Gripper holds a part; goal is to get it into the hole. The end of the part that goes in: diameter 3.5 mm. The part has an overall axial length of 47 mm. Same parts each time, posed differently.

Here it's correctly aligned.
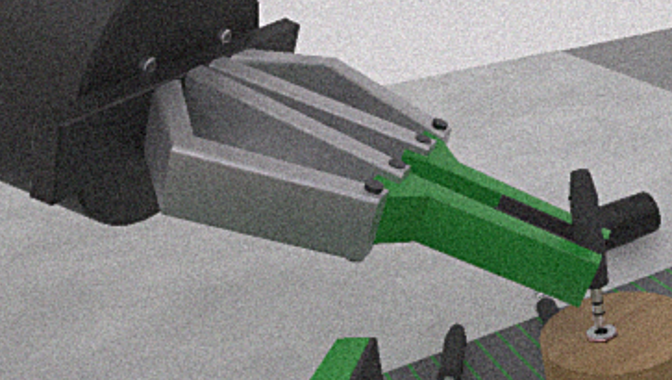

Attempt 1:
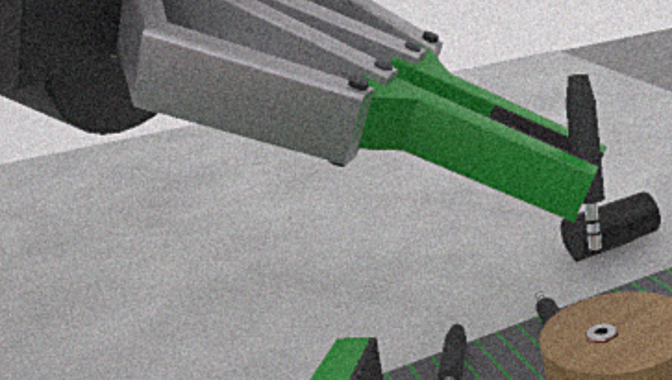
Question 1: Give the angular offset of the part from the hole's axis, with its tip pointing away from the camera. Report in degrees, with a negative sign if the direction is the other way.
-5
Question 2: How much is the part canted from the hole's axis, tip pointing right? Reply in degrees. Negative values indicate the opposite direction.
-2
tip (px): (595, 248)
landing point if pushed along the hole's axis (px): (606, 331)
